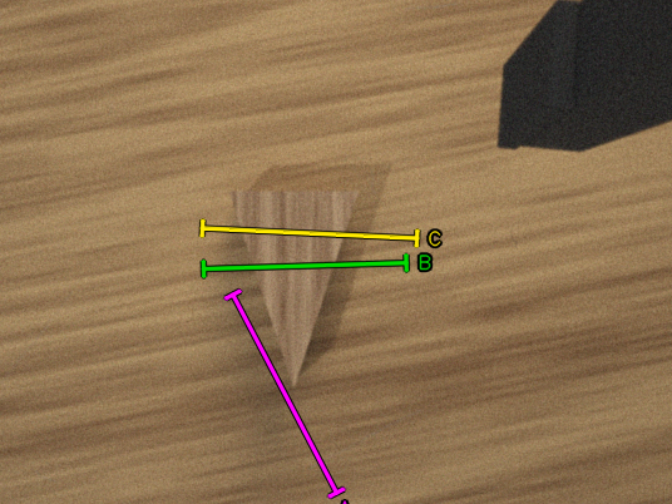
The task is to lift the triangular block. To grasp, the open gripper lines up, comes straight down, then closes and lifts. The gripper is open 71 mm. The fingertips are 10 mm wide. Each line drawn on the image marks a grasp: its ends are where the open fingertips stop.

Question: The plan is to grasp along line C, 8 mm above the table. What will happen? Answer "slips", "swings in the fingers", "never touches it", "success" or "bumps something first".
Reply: success
